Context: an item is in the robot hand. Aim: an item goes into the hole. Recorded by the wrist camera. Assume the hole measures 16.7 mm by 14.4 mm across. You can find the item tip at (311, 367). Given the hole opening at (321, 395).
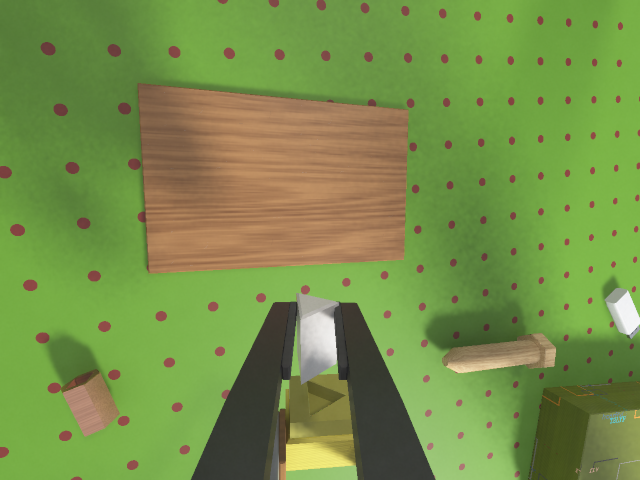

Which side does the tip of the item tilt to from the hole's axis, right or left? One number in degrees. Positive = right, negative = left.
2
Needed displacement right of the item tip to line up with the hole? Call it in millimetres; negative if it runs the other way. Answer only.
4.1
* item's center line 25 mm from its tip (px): (311, 310)
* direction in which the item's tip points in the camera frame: [-0.01, 0.93, 0.38]
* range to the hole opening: 13.6 cm
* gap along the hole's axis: 13.9 mm
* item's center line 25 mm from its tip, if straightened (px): (314, 310)
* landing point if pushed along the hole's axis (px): (310, 395)
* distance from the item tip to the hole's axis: 4.1 mm
